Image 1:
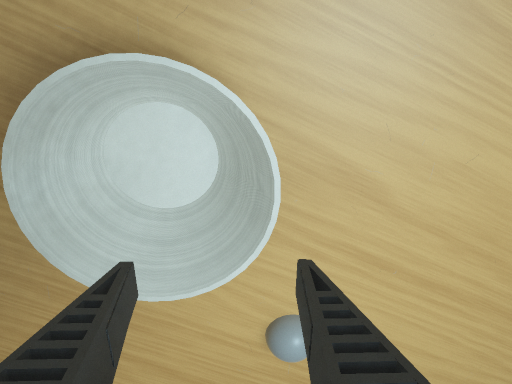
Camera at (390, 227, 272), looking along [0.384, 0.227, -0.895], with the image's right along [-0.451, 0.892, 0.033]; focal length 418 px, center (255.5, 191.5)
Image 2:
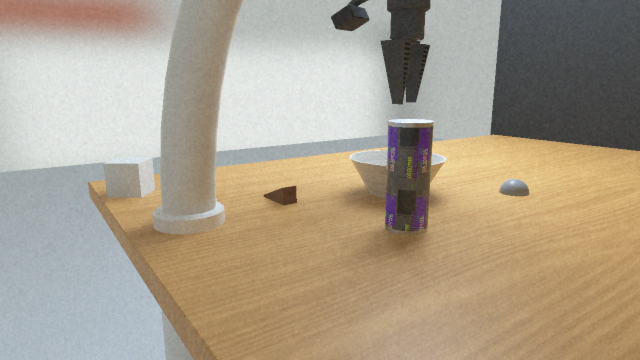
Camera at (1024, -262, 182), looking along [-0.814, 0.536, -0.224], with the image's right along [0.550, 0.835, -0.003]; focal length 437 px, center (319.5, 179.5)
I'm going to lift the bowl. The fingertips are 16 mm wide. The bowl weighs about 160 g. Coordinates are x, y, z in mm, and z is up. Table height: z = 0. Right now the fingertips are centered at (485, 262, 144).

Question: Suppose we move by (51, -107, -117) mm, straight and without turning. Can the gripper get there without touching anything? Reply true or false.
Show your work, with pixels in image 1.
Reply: Path of the gripper's tip: (216, 277) to (35, 160)
Height above the table: 144 mm to 26 mm
After 121 mm, a finger hits the bowl at (10, 173).
Answer: false

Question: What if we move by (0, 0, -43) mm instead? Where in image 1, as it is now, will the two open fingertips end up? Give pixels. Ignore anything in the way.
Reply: (156, 220) and (285, 219)

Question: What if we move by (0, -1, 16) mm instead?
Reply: (124, 307) and (300, 304)

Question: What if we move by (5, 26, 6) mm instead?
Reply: (191, 321) and (348, 318)

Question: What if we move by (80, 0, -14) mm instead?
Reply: (85, 381) and (213, 378)

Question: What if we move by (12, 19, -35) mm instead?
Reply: (182, 265) and (310, 263)

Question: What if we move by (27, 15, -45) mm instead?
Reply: (166, 271) and (286, 270)

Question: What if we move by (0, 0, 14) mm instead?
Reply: (127, 304) and (301, 301)
